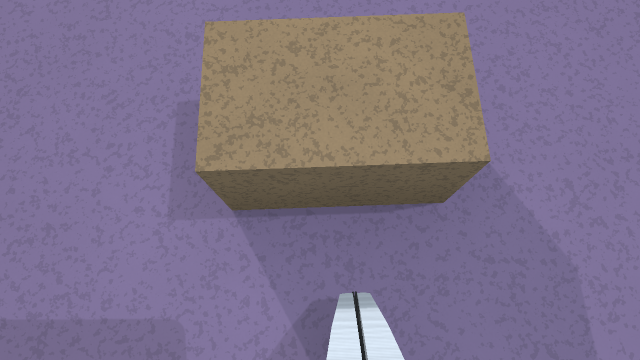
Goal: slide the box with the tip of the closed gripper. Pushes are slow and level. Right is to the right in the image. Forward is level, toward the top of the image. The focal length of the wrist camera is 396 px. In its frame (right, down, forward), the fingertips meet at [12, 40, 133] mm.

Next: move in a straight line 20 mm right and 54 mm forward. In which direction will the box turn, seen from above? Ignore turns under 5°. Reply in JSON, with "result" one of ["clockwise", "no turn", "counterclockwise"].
{"result": "counterclockwise"}

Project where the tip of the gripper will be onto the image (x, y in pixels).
[402, 150]
